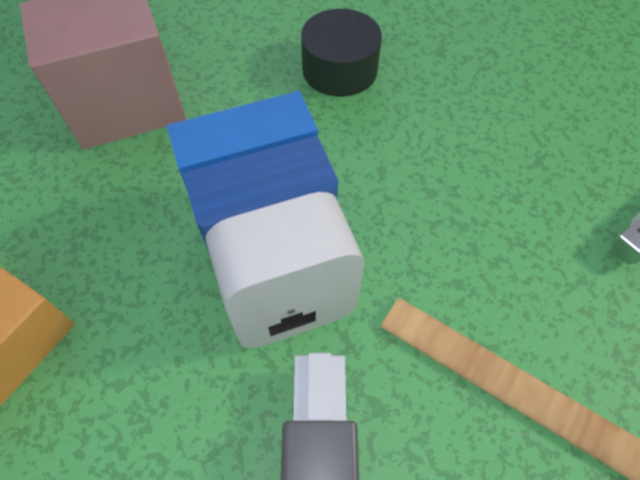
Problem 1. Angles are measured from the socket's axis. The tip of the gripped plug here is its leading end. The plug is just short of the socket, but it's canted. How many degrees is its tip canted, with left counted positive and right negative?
-19.8°

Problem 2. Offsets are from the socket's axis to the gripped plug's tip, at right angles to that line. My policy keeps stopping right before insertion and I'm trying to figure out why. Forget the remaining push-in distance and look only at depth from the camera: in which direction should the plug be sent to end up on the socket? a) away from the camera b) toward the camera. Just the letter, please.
b

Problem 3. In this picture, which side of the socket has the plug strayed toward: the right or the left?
It has strayed toward the right.
